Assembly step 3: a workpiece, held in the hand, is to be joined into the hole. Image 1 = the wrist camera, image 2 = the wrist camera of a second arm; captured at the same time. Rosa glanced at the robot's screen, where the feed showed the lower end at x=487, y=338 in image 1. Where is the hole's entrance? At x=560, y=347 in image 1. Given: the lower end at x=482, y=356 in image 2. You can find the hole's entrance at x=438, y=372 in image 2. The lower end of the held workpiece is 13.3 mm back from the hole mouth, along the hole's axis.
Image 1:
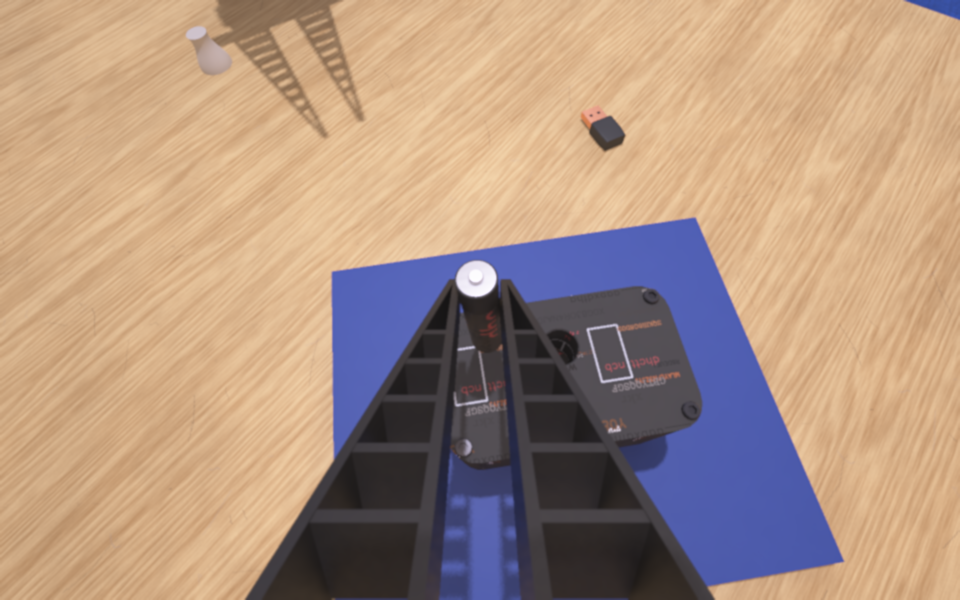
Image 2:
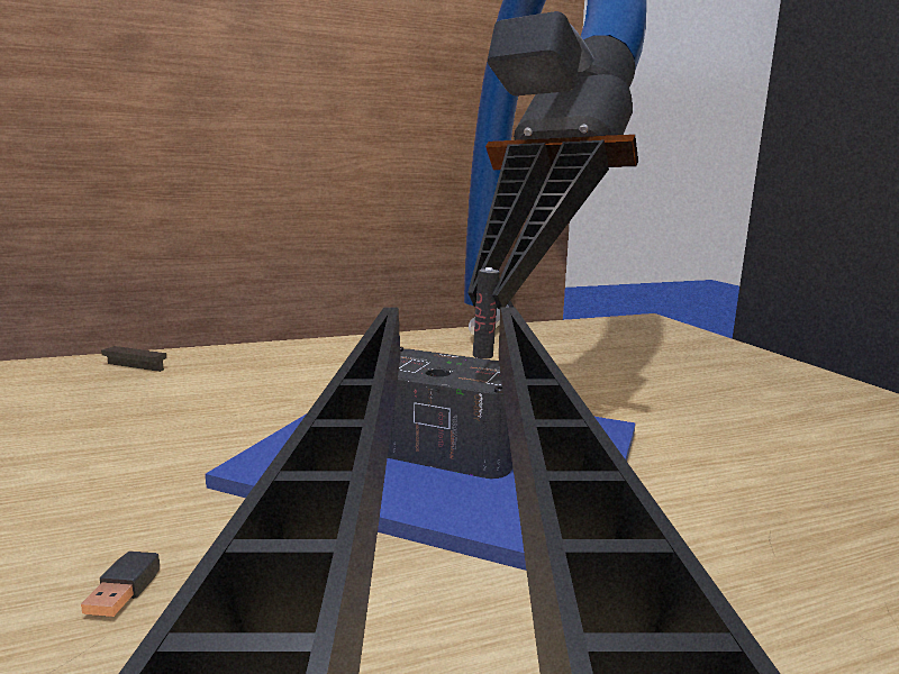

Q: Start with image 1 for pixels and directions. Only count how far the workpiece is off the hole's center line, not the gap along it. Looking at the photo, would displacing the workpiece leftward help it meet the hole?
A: No
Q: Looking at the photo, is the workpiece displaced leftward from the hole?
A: Yes
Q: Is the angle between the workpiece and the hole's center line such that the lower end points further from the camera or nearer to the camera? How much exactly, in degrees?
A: Further, 1°
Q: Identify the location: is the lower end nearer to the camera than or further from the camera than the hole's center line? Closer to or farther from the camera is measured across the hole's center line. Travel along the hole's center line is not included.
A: Nearer
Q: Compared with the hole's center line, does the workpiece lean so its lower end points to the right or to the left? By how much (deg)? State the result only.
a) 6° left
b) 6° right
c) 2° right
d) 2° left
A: c
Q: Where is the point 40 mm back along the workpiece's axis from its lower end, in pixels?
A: x=477, y=285
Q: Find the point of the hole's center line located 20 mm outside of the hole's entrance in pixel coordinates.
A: x=568, y=327
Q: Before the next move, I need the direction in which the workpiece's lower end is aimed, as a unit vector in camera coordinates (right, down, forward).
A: [0.08, 0.41, 0.91]
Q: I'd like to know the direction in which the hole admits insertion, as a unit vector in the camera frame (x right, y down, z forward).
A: [0.03, 0.41, 0.91]
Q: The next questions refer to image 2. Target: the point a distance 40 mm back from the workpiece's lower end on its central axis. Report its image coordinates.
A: x=488, y=278
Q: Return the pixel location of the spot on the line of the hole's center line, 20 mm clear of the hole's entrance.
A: x=438, y=336
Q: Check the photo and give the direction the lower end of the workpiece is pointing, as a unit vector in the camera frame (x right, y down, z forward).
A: [-0.06, 0.96, 0.28]
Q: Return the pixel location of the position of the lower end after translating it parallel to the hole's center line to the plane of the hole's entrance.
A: x=481, y=381
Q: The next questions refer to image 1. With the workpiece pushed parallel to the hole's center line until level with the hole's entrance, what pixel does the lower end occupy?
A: x=487, y=350
